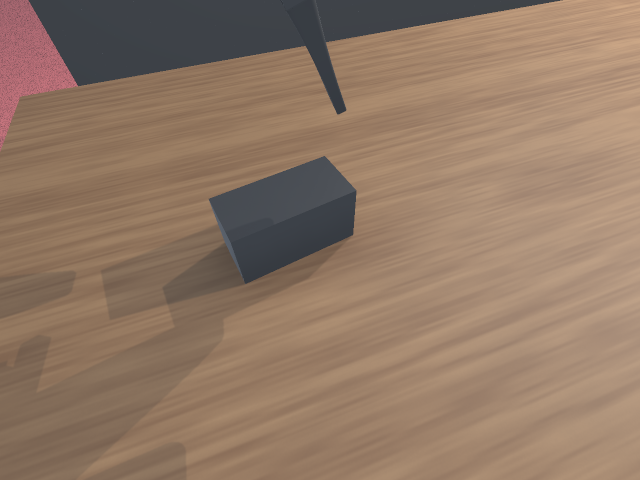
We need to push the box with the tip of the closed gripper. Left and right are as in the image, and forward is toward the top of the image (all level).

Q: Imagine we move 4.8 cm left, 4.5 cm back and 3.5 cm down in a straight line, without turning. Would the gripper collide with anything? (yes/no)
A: no
